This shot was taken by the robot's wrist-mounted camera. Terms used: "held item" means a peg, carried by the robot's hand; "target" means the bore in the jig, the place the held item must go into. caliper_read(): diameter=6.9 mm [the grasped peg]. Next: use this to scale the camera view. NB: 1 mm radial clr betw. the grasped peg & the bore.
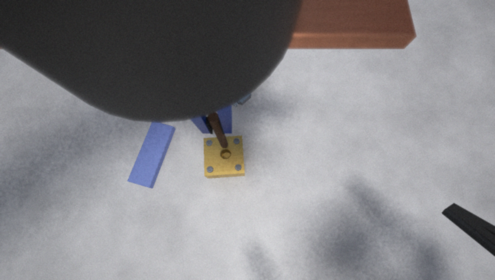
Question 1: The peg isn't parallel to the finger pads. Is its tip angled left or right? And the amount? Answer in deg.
Right, 1°

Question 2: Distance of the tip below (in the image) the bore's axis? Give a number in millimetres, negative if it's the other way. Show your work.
Tip at (224, 144), bore at (225, 153)
Gap along the axis ≈ 5.9 mm
Pushed straight in, it lands at (224, 146)
Its miss has a component of 7.5 px up in the image
Scale that way ≈ 1.04 px/mm
Offset = 7.5 / 1.04 = 7.2 mm
Final answer: -7.2
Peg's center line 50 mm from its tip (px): (216, 126)
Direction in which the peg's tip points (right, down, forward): [0.02, 0.28, 0.96]
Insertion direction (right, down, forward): [0.01, 0.28, 0.96]
